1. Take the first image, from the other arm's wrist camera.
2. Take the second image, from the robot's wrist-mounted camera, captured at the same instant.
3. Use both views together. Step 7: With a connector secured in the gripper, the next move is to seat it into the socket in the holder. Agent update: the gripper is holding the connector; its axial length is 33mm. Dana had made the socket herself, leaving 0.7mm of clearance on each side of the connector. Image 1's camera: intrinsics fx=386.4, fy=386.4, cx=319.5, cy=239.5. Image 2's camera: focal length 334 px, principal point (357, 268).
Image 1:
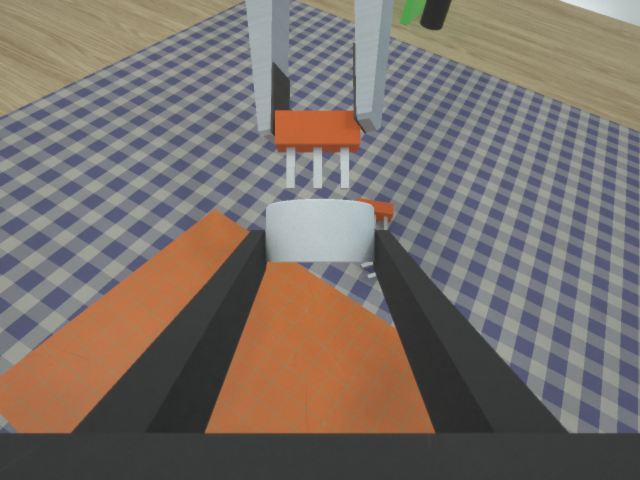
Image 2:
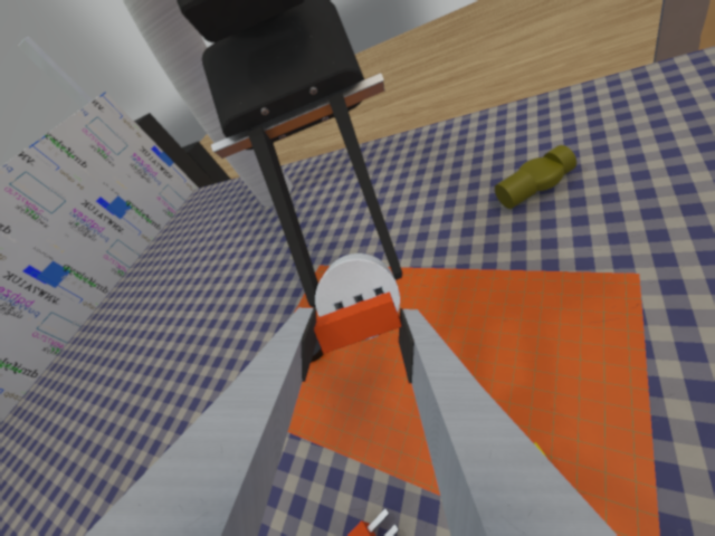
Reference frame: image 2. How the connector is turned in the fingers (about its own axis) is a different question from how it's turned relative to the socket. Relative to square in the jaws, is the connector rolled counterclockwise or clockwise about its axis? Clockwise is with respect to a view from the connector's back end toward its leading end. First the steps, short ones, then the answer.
Across its leading end, its midline runs from (335, 314) to (383, 296)
Square in the fingers, that would run from (333, 304) to (384, 306)
So it's rolled about 22° counterclockwise
Answer: Counterclockwise

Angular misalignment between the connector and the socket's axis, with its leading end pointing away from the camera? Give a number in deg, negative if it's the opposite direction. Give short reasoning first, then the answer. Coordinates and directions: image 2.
If it were straight, the connector would be seen about 17° from end-on
It's seen about 17° from end-on
Its back end leans 17 - 17 = 0°
Answer: 0

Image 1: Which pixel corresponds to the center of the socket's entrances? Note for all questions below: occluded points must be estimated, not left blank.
(317, 207)

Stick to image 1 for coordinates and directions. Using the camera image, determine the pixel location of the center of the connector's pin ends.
(317, 188)

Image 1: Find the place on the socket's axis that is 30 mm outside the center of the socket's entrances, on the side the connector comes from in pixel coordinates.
(317, 141)

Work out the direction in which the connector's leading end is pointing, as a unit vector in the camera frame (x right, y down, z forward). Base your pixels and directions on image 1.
[0.00, 1.00, -0.07]

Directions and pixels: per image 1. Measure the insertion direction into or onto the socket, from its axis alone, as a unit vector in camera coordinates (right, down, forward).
[0.00, 1.00, -0.06]

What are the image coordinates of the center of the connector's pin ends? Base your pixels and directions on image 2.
(359, 305)

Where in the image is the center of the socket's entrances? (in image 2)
(359, 300)

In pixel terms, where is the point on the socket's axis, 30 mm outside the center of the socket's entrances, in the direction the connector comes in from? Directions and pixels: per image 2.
(357, 317)

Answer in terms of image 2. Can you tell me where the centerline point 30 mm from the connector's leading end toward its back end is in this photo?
(357, 324)

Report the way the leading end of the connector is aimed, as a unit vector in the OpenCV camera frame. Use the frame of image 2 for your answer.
[0.03, -0.18, 0.98]

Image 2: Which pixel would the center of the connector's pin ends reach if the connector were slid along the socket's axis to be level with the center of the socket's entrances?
(359, 301)

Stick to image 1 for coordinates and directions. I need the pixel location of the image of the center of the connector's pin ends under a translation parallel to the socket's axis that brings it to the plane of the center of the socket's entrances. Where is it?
(317, 207)
